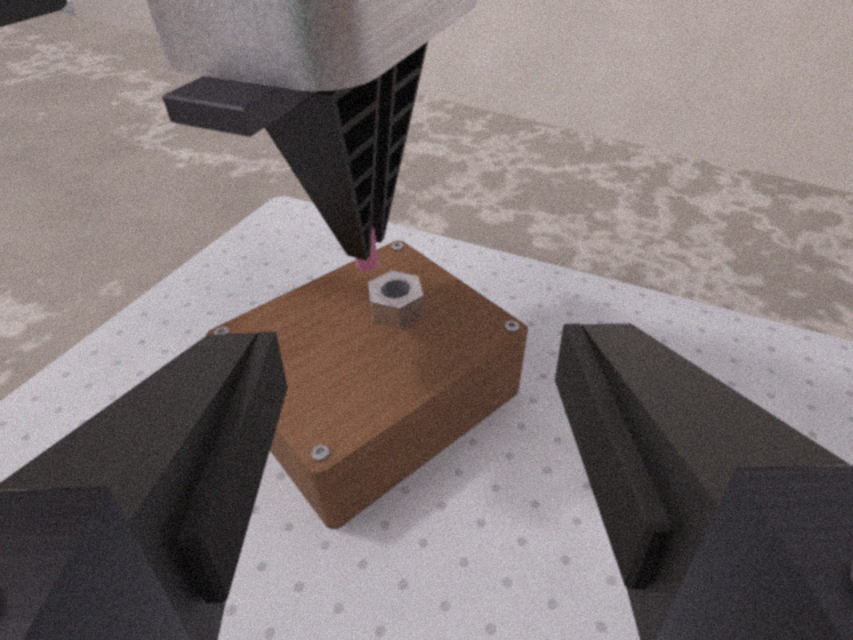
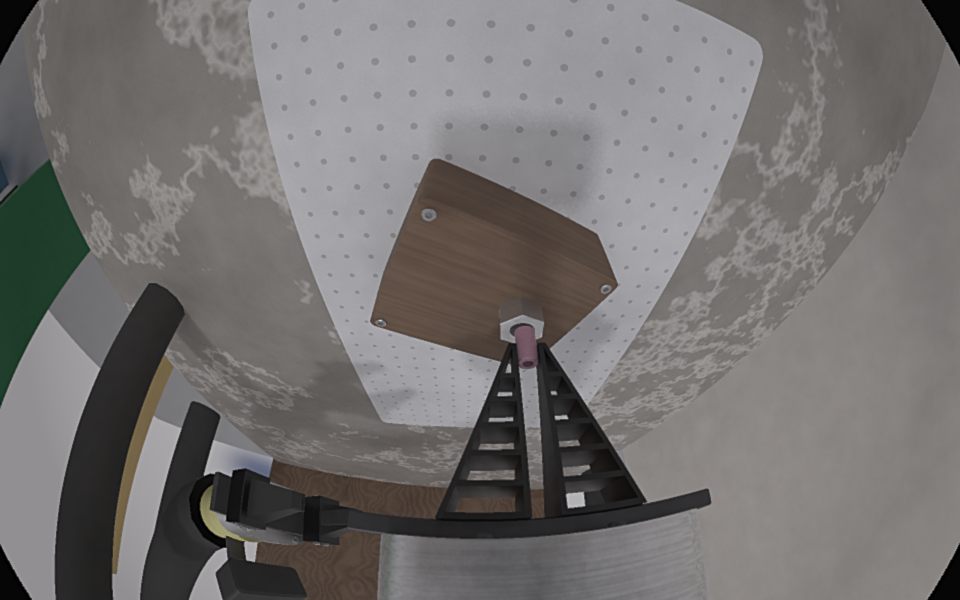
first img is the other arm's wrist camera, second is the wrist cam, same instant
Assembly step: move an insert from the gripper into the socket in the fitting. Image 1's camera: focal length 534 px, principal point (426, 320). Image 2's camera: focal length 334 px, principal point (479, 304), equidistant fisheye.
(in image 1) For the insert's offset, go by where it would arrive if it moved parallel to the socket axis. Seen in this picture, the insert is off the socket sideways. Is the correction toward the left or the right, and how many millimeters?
Toward the right, 9 mm
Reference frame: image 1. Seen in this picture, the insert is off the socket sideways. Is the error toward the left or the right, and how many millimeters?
Toward the left, 9 mm
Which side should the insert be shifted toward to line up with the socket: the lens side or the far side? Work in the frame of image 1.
the lens side
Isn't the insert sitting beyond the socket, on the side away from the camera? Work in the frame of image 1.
Yes
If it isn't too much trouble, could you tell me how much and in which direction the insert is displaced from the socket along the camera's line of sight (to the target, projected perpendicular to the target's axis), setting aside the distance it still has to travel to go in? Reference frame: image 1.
5 mm away from the camera
